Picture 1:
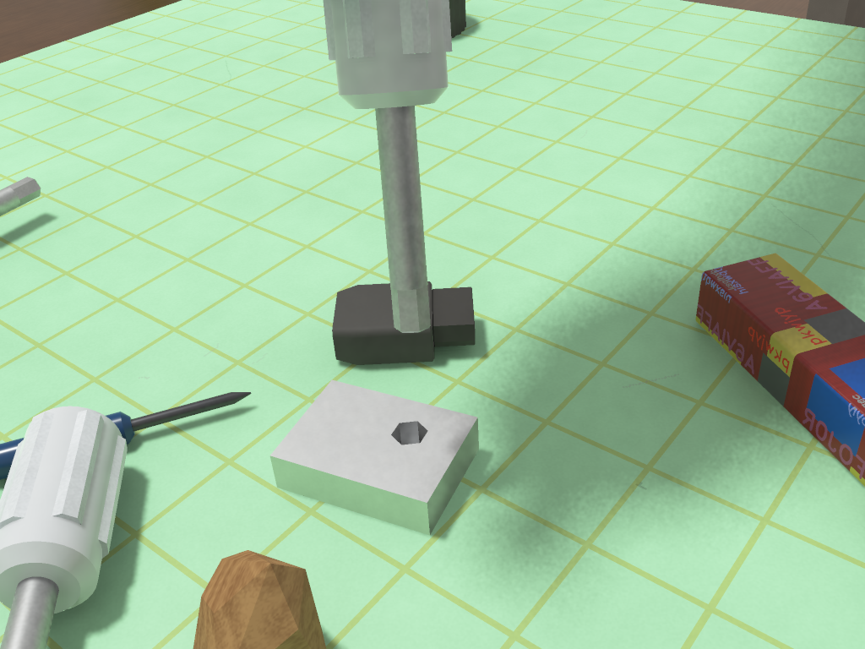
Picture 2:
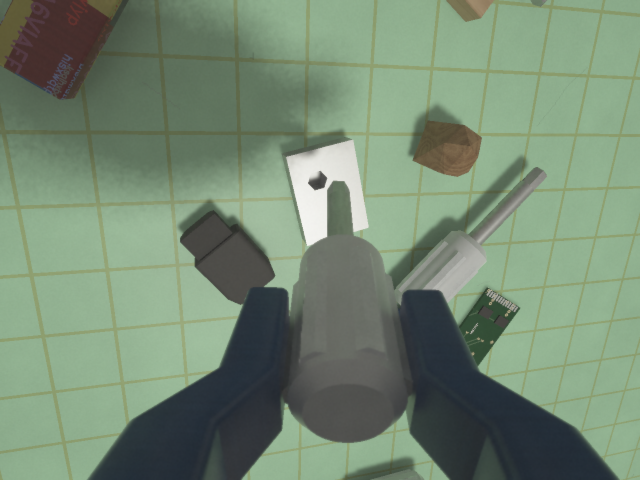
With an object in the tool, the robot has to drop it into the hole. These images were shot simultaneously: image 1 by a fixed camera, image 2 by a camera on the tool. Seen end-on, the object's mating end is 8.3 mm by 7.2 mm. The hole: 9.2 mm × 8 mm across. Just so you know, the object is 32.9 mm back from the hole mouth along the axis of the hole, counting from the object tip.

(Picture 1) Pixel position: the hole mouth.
(409, 432)
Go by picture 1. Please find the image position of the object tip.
(412, 328)
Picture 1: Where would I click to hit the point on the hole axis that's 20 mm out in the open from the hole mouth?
(403, 370)
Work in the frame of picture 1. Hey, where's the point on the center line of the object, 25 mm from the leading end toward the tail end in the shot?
(403, 218)
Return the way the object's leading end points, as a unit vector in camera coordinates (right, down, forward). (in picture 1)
[0.07, 0.96, 0.27]
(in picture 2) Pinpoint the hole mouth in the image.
(317, 180)
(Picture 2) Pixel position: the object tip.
(338, 189)
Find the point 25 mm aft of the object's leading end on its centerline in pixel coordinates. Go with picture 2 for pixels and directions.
(339, 222)
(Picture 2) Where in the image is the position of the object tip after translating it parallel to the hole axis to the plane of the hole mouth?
(316, 173)
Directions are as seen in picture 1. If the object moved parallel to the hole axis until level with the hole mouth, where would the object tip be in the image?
(421, 436)
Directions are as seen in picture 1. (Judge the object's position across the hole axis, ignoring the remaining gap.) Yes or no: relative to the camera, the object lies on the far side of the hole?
No
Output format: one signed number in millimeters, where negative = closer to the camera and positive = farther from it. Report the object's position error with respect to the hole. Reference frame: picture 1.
-1.7
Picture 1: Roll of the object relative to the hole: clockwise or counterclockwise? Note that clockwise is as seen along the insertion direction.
clockwise
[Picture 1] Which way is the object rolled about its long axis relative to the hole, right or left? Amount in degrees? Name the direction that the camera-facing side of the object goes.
10.9° left
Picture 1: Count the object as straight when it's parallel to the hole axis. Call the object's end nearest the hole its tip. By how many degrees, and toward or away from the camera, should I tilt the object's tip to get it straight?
20.2 degrees, away from the camera.
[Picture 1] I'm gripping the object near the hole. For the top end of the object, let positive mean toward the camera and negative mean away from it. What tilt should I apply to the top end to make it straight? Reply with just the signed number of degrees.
20.2
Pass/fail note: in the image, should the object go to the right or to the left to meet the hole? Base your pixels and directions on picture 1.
To the left
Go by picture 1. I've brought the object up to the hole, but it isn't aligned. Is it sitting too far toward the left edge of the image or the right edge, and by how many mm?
The right edge, 2.9 mm
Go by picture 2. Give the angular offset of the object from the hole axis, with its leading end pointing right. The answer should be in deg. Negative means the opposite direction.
15.5
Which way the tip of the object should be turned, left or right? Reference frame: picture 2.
It should be turned to the left.
